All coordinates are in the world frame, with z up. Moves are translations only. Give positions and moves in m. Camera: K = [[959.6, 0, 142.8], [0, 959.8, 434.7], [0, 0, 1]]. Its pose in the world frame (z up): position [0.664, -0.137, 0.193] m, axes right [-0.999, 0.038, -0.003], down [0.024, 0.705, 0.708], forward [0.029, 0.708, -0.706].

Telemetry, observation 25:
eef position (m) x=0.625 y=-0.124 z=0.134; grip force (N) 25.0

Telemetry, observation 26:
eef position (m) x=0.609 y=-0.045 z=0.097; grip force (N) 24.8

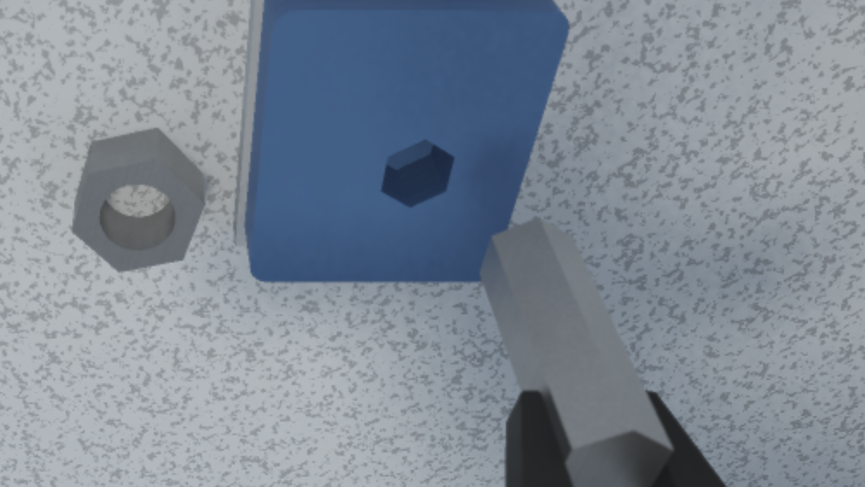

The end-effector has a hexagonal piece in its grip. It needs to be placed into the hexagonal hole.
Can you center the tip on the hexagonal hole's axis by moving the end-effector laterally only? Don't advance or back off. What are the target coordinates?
x=0.616 y=-0.035 z=0.097
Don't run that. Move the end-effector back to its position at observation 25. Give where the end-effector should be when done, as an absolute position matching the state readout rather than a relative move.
x=0.625 y=-0.124 z=0.134
